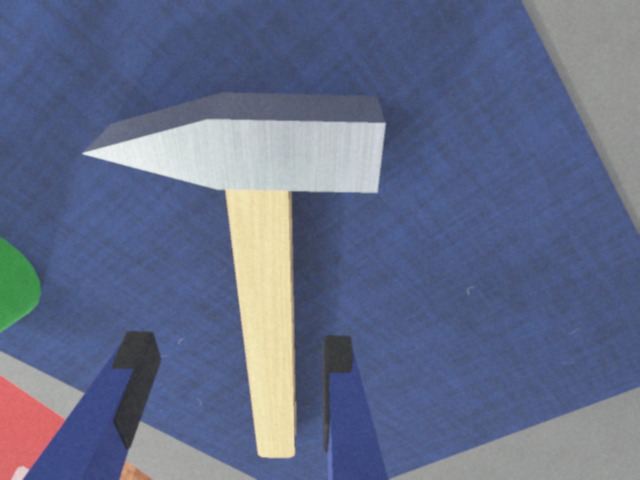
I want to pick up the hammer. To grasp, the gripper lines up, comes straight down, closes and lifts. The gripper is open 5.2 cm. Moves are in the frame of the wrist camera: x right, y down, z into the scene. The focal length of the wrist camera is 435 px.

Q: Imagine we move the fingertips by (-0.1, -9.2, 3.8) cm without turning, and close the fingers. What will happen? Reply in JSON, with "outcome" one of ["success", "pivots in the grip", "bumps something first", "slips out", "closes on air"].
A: {"outcome": "bumps something first"}

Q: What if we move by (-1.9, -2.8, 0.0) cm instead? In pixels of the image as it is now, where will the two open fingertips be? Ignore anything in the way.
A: (98, 256) and (264, 260)

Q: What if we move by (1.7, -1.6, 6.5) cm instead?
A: (247, 278) and (359, 281)

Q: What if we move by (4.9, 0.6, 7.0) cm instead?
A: (316, 322) and (424, 324)

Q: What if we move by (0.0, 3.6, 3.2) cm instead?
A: (189, 418) and (322, 420)

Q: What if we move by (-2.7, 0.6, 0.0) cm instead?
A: (72, 365) and (237, 368)

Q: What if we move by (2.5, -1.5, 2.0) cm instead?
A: (248, 290) and (392, 293)
